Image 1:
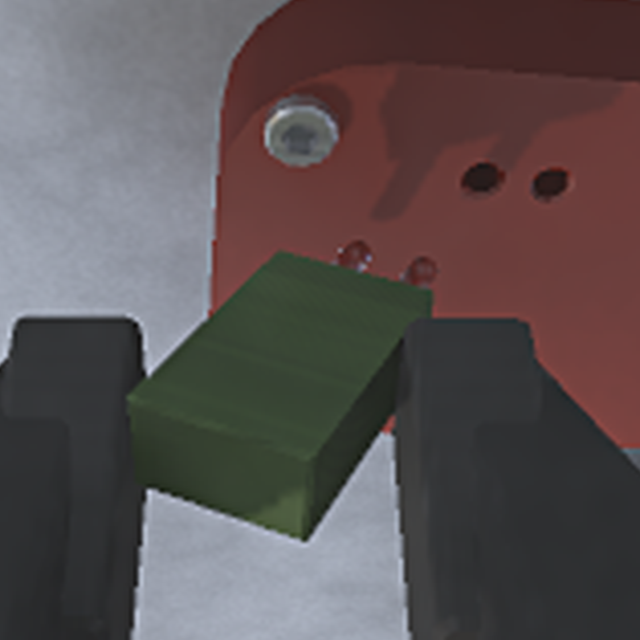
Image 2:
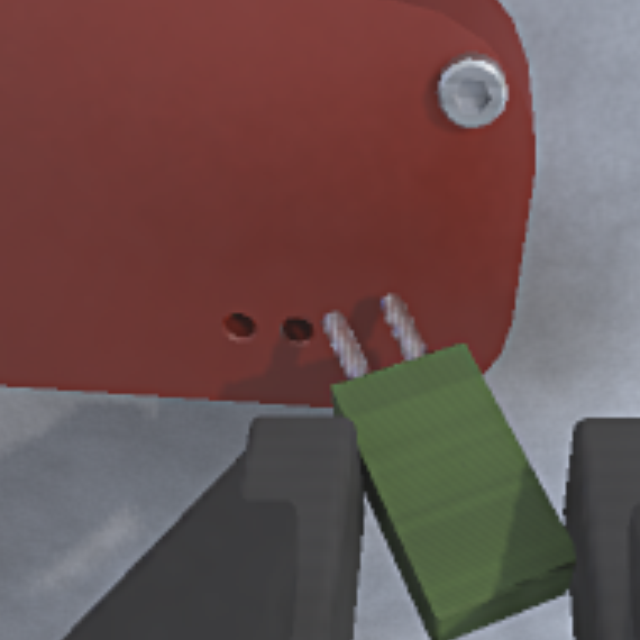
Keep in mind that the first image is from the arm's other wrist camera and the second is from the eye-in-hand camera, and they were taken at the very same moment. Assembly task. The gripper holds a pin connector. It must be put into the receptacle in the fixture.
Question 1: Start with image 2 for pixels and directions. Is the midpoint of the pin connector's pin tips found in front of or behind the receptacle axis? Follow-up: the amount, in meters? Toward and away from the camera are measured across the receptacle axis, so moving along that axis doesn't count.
0.0067 m in front

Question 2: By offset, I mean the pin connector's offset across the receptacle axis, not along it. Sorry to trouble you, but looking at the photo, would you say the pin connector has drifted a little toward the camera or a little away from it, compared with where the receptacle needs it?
toward

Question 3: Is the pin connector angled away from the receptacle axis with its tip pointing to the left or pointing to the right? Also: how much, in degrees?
27.3° left

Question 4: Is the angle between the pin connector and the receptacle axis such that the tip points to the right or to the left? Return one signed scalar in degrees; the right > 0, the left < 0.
-27.3

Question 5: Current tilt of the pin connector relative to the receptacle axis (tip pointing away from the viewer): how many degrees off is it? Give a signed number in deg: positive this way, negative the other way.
-8.9

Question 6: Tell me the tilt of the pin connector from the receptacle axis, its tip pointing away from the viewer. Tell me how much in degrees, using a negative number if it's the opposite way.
-8.9

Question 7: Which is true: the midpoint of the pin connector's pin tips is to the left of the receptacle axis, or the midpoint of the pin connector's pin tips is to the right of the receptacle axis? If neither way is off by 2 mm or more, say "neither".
right

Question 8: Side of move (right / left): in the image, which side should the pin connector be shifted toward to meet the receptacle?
Left

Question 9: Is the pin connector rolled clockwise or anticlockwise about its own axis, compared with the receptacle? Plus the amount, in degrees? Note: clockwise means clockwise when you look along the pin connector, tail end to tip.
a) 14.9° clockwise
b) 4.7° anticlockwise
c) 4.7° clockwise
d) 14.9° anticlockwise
b

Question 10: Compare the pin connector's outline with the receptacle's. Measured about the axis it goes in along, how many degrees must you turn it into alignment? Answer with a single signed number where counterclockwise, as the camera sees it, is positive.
-4.7 degrees

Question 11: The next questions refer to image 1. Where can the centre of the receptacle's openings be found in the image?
(517, 182)

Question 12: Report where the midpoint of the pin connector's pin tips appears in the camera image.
(391, 260)

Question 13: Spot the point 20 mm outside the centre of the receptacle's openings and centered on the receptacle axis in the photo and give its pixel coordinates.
(560, 390)

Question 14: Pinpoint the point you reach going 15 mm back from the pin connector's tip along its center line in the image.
(311, 356)

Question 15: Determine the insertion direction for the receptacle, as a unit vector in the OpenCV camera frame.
[0.00, -0.77, 0.64]

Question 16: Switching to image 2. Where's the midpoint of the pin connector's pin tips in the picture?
(361, 311)

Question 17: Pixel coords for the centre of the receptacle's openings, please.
(268, 330)

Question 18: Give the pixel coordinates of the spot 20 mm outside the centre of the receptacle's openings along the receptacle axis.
(231, 495)

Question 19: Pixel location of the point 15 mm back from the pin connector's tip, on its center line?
(432, 454)

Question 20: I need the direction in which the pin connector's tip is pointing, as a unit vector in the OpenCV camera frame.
[-0.41, -0.82, 0.40]

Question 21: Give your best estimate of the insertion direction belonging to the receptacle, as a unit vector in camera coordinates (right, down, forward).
[0.00, -0.74, 0.67]

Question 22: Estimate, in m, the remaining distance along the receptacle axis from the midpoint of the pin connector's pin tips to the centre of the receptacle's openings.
0.0033 m

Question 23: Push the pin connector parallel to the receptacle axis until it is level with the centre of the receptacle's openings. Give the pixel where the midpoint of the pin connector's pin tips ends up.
(364, 287)

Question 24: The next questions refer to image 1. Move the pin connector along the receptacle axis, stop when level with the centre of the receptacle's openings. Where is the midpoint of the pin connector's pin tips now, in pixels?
(388, 231)

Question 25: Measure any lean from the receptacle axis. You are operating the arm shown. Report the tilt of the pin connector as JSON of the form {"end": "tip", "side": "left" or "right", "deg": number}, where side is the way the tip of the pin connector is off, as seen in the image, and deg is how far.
{"end": "tip", "side": "right", "deg": 20.0}

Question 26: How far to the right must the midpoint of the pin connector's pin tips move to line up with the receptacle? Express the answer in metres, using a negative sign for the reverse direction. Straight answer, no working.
0.0097
